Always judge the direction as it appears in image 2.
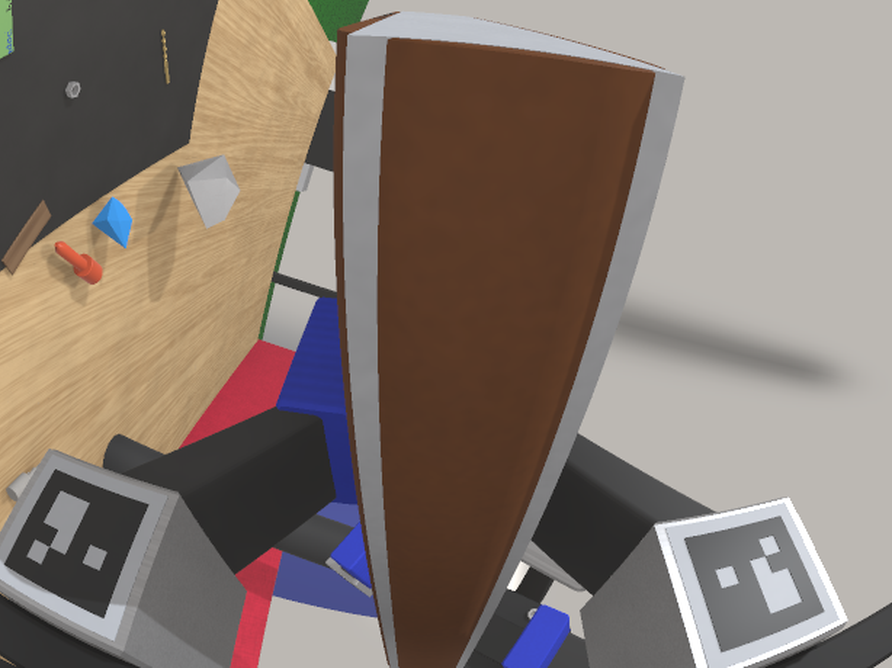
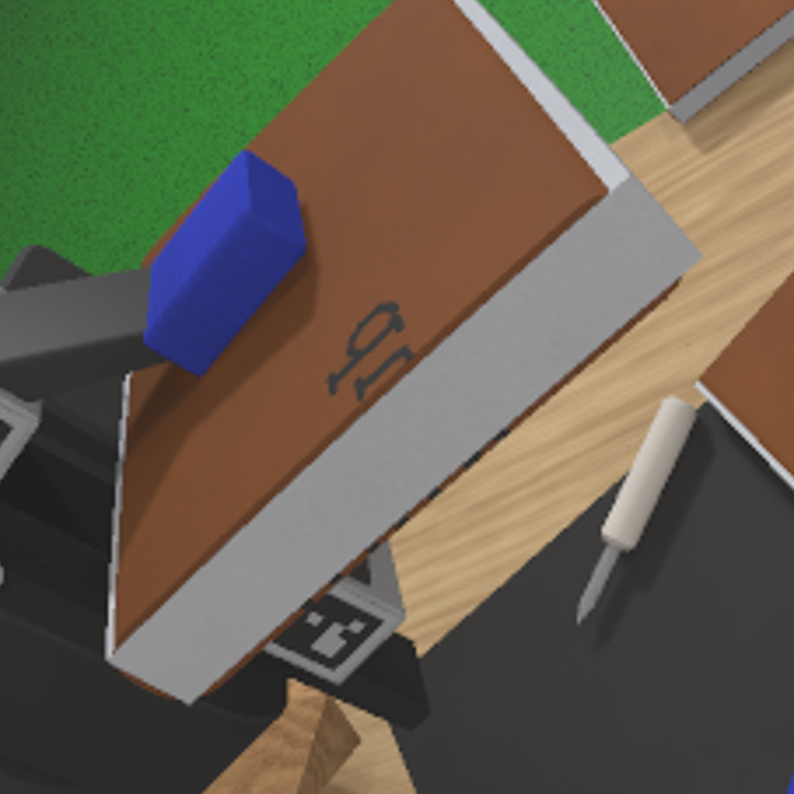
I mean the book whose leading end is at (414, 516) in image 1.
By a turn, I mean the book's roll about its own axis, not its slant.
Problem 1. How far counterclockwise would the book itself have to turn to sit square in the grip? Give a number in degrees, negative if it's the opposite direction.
5
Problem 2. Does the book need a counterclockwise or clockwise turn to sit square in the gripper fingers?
Counterclockwise
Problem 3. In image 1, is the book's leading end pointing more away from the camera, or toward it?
Away
